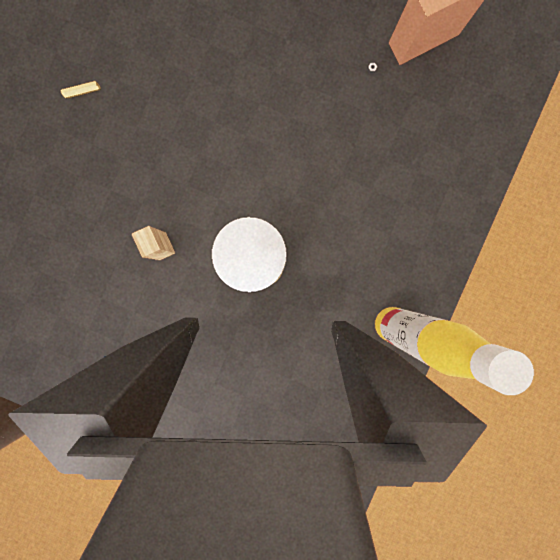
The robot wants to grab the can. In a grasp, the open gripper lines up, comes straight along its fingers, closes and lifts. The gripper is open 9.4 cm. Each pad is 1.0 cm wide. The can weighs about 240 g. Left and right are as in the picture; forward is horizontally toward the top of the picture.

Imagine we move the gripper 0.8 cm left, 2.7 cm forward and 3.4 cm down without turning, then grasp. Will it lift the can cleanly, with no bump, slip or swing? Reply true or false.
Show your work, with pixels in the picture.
Open fingertips: [204, 283] and [312, 286]
Their height above the table: 10.3 cm
Way in: clear.
The fingers overlap it by 1.8 cm from their tips.
They only catch its edge, so the first finger pushes it aside.
Answer: false

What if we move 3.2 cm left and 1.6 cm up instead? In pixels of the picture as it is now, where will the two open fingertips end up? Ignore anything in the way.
[137, 328] and [287, 332]

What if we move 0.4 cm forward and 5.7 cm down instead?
[222, 306] and [317, 308]
